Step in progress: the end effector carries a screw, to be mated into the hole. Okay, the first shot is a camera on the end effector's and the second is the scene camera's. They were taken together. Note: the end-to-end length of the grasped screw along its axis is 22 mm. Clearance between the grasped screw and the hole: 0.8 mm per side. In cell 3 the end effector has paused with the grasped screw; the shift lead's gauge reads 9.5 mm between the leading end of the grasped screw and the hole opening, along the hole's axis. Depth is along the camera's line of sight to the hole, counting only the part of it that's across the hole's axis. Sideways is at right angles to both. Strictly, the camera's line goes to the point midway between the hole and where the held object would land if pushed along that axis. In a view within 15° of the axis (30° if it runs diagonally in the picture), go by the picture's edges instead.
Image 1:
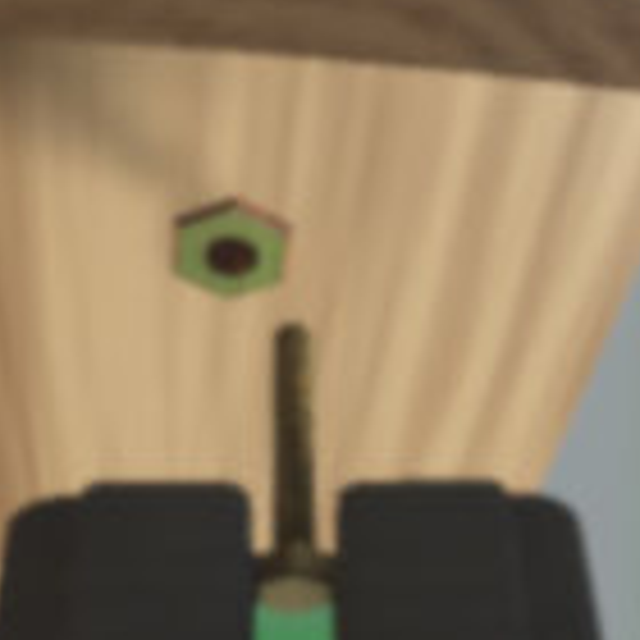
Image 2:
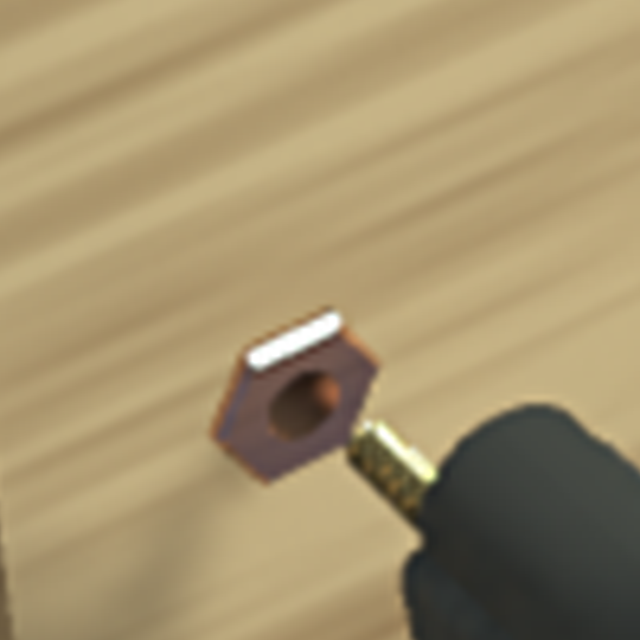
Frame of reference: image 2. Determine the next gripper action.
Move the screw 1 mm down in the image and 5 mm farther from the camera. Then push it straight in.
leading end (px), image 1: (292, 334)
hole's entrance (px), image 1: (231, 257)
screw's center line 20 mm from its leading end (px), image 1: (294, 572)
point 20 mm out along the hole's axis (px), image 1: (220, 458)
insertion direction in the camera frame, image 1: [0.00, -0.68, 0.73]
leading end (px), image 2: (366, 444)
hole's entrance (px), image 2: (302, 405)
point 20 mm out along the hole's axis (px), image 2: (505, 605)
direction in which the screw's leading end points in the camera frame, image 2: [-0.59, -0.46, 0.67]
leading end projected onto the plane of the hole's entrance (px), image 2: (271, 351)
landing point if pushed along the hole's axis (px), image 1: (292, 246)

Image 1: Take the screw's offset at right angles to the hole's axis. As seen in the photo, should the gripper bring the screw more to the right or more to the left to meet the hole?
It should bring it more to the left.

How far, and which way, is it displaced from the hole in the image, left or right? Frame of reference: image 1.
5 mm right
